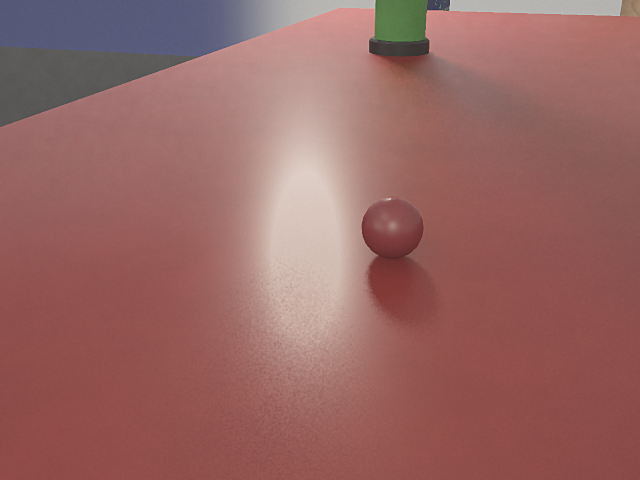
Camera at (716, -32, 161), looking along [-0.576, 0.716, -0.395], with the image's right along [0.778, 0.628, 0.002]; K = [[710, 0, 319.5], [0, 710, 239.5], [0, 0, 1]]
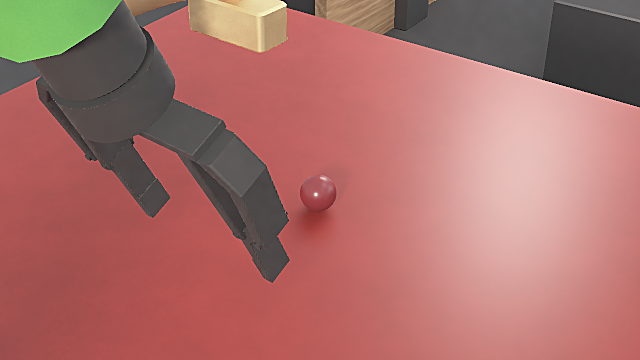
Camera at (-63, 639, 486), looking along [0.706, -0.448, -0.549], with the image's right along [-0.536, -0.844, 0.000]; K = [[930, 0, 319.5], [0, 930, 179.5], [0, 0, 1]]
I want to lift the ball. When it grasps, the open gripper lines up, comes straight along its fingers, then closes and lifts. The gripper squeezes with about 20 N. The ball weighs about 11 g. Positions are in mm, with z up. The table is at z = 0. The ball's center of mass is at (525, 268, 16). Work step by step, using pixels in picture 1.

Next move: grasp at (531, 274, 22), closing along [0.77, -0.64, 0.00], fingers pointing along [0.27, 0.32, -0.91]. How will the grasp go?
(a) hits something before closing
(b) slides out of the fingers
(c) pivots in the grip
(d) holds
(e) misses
Open fingertips: (384, 189) and (439, 253)
Their height above the table: 22 mm
Way in: clear.
The fingers overlap it by 15 mm from their tips.
Width at the pads: 32 mm
Once gripped, the pads press on it about 15° from head-on.
Weight: about 11 g
Center of mass: (392, 227)
The pads can hold that.
Answer: d
